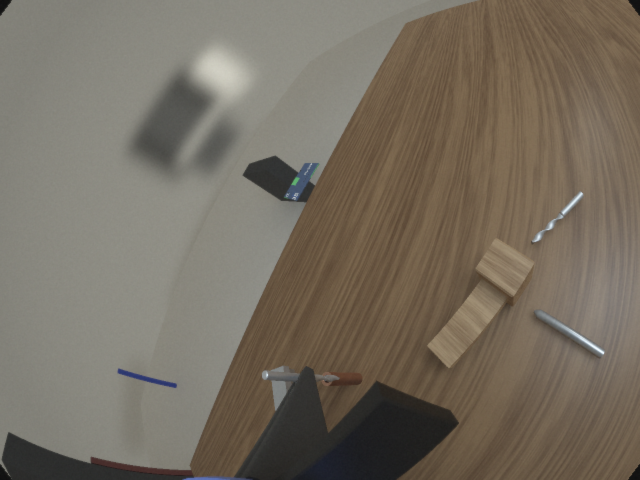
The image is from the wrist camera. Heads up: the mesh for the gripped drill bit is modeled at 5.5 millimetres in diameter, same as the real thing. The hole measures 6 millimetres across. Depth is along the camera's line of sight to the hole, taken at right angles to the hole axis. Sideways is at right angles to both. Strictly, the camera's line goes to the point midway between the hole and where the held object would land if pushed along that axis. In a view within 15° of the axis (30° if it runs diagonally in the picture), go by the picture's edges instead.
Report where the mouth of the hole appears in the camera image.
(326, 378)
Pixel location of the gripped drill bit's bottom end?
(336, 378)
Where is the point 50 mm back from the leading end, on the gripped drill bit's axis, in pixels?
(280, 376)
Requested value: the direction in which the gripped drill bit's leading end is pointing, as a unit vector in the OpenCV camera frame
[0.68, 0.41, 0.61]
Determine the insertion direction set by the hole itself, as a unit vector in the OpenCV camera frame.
[0.68, 0.42, 0.61]
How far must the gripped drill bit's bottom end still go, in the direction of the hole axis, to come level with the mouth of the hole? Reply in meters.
0.0002 m
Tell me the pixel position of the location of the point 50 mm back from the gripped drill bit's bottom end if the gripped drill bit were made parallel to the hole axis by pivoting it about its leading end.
(280, 375)
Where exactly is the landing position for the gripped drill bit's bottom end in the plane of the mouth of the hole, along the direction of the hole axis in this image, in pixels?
(336, 378)
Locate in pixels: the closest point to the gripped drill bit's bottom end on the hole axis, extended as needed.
(326, 378)
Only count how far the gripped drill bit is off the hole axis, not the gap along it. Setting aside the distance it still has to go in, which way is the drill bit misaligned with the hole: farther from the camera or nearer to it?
Nearer
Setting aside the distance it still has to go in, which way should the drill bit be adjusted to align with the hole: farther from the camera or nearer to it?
Farther
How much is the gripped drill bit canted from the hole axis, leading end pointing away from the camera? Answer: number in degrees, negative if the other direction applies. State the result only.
0
